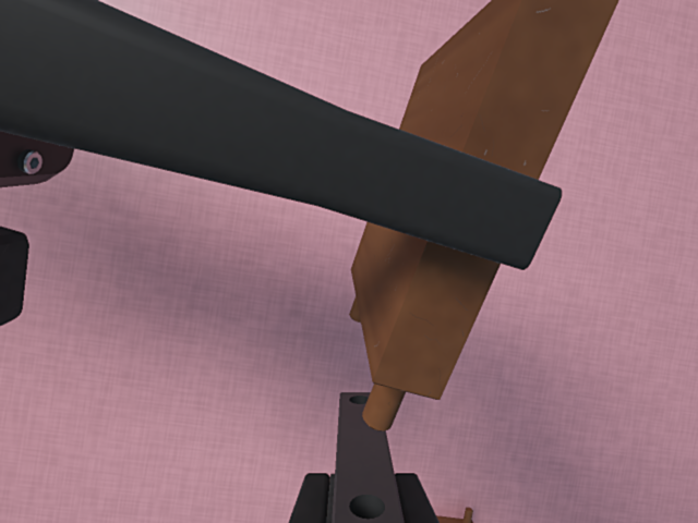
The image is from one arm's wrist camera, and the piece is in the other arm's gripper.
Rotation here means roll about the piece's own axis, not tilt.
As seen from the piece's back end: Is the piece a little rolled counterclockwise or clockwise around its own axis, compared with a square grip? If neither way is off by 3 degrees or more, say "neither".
neither
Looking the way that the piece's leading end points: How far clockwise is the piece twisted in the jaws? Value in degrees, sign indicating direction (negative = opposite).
-1
